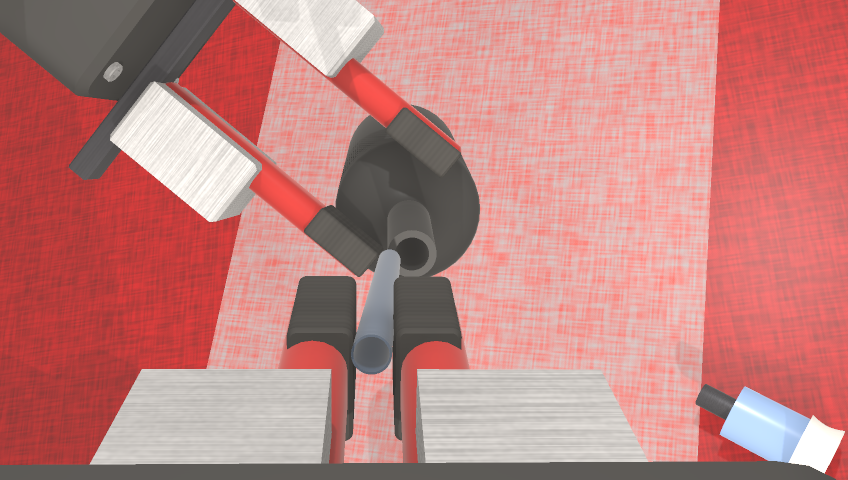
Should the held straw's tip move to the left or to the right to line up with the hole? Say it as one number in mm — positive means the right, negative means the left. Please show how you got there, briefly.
Tip at (389, 260), hole at (412, 254)
Gap along the axis ≈ 0.6 mm
Pushed straight in, it lands at (389, 259)
Its miss has a component of 22.8 px to the left
Scale that way ≈ 4.43 px/mm
Offset = 22.8 / 4.43 = 5.1 mm
=> 5.1

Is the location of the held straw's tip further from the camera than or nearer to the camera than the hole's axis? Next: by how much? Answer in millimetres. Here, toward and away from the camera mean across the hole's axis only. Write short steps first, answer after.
Tip at (389, 260), hole at (412, 254)
Gap along the axis ≈ 0.6 mm
Pushed straight in, it lands at (389, 259)
Its miss has a component of 4.4 px further from the camera
Scale that way ≈ 4.25 px/mm
Offset = 4.4 / 4.25 = 1.0 mm
=> 1.0 mm further

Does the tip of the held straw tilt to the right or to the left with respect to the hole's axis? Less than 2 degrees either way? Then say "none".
none

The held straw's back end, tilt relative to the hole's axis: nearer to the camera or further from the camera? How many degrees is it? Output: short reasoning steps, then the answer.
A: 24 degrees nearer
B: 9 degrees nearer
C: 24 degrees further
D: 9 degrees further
If it were straight, the held straw would be seen about 16° from end-on
It's seen about 7° from end-on
Its back end leans 16 - 7 = 9° nearer to the camera, so its tip points further from the camera
=> B
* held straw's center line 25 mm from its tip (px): (386, 275)
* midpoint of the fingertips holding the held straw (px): (374, 326)
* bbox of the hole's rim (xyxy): [394, 237, 429, 270]
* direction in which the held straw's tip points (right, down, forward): [-0.01, -0.09, 1.00]
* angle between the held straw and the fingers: 13 degrees
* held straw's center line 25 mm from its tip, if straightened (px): (389, 295)
